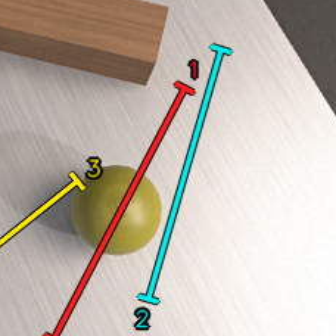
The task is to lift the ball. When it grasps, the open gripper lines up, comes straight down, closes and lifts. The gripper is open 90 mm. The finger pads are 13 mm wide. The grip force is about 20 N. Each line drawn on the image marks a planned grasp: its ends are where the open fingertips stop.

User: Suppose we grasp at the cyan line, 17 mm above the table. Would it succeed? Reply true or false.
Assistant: false
